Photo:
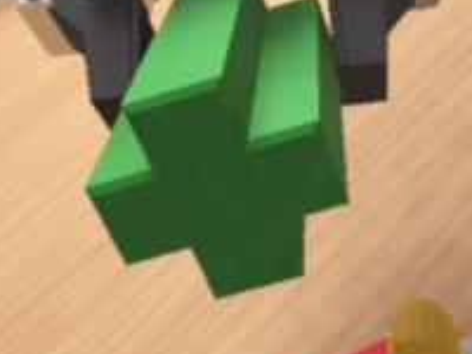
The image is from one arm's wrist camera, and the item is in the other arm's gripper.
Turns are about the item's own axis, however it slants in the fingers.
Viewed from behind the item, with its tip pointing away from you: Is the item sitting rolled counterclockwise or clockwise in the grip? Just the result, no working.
Clockwise
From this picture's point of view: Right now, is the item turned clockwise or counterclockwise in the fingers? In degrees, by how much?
11° counterclockwise
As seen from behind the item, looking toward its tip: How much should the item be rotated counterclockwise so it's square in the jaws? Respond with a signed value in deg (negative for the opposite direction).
11
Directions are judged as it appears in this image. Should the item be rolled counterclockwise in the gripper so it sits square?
No
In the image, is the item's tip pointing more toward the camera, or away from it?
Toward
